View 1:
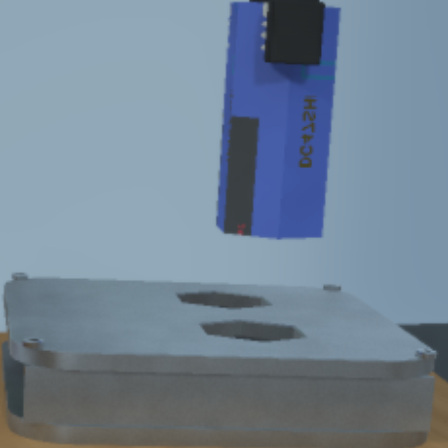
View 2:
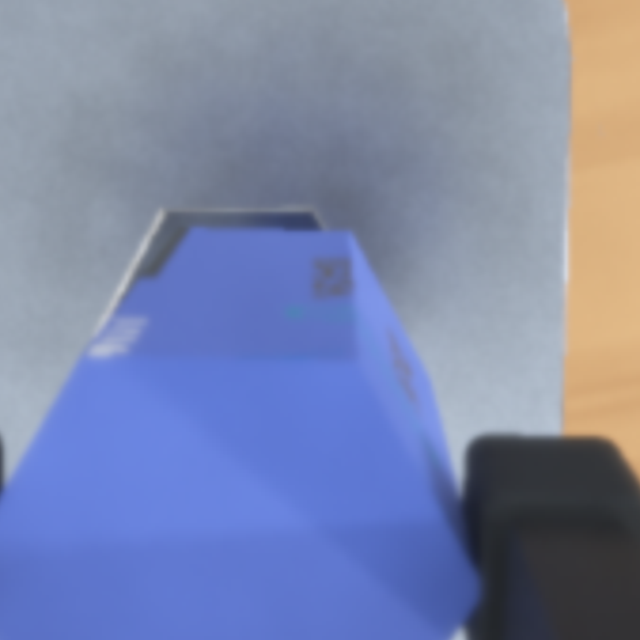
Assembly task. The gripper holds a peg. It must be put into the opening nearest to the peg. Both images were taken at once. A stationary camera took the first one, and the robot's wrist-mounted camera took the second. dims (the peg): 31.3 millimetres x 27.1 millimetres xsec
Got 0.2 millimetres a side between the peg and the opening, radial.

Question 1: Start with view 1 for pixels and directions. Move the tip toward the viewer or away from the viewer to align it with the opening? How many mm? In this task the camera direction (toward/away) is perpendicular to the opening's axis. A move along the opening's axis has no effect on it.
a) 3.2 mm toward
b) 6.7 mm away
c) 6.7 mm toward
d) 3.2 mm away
d
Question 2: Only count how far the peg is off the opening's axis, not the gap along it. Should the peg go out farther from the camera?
Yes
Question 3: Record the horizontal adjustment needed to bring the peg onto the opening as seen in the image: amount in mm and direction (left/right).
2.5 mm left
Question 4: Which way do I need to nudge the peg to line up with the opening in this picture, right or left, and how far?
Left, 2.5 mm
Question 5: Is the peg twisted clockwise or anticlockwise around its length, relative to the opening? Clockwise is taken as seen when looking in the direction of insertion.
Clockwise
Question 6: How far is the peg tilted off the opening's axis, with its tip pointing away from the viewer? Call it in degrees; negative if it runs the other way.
0.0
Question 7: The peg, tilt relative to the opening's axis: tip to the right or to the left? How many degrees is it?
0.0 degrees
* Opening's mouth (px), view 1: [252, 330]
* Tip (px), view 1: [268, 231]
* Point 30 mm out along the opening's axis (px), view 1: [259, 224]
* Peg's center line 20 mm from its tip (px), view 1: [273, 158]
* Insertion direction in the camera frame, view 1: [-0.06, 0.97, 0.23]
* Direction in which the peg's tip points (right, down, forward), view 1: [-0.06, 0.97, 0.23]
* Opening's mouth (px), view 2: [241, 338]
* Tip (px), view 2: [263, 375]
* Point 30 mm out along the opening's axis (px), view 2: [223, 397]
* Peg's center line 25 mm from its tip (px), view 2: [249, 439]
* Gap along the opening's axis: 28.6 mm
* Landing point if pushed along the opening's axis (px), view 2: [274, 322]
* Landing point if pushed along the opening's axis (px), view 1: [261, 332]
